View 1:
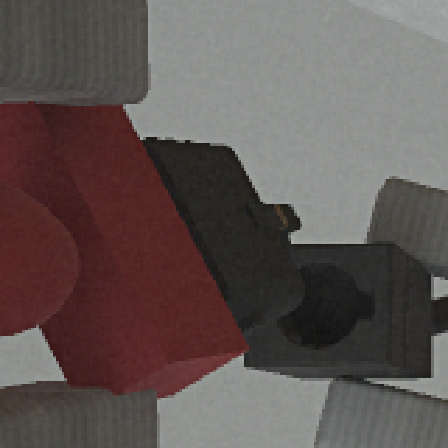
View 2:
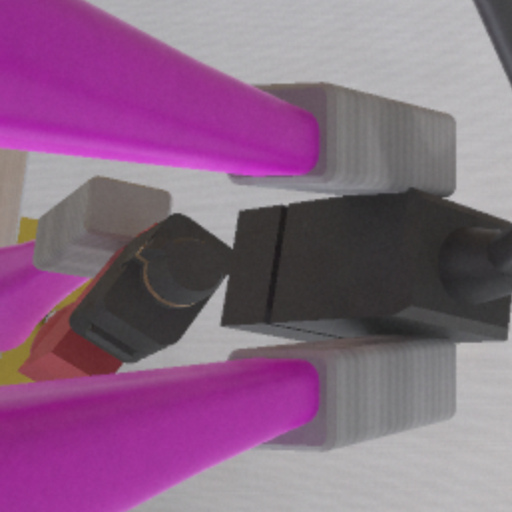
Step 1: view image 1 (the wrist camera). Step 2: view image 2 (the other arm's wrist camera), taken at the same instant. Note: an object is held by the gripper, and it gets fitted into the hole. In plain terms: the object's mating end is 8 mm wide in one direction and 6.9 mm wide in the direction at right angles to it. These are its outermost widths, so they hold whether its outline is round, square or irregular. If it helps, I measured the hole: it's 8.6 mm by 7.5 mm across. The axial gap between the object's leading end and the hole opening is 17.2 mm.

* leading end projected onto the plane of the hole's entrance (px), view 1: (308, 270)
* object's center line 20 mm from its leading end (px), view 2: (120, 307)
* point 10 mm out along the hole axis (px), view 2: (225, 288)

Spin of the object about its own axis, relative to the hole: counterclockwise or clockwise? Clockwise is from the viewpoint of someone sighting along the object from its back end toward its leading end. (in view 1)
counterclockwise

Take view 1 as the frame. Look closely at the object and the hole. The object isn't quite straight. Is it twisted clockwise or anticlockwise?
anticlockwise
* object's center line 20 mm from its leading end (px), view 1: (120, 248)
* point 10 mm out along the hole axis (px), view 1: (290, 292)
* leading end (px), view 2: (195, 265)
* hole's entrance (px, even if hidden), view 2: (288, 282)
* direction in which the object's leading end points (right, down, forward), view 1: [0.21, 0.00, 0.98]
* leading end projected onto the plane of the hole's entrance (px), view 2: (301, 254)
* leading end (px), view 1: (256, 244)
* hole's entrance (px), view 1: (318, 304)

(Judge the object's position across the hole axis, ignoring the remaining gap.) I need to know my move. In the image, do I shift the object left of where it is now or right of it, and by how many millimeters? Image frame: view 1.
Right of it, 1.0 mm

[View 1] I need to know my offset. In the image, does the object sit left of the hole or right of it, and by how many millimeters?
Left of it, 1.0 mm

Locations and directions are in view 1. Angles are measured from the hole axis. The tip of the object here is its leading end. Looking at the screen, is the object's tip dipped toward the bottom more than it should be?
No

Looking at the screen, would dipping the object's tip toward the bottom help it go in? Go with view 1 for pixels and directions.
Yes

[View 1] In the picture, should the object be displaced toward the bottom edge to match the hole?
Yes

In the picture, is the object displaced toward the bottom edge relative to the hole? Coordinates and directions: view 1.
No
